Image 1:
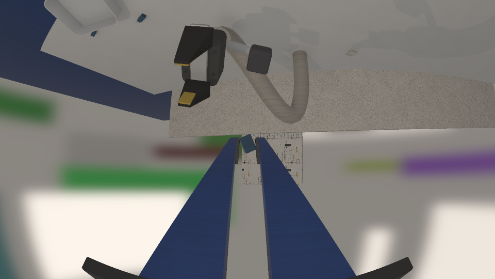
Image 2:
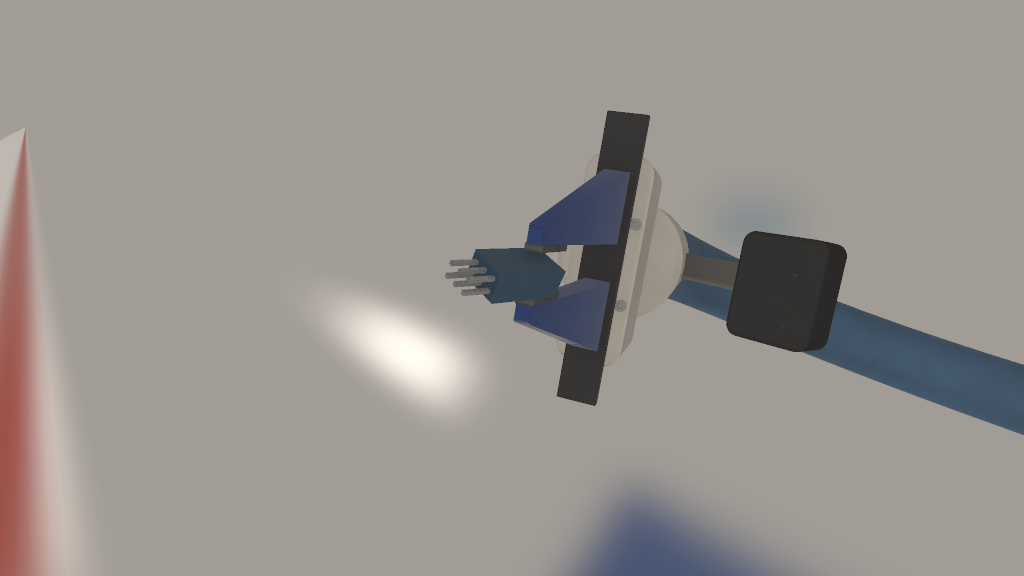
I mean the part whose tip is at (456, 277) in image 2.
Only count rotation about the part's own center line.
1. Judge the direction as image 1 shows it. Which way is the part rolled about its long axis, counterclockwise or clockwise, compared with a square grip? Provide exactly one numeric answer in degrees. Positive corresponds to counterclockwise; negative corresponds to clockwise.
+23
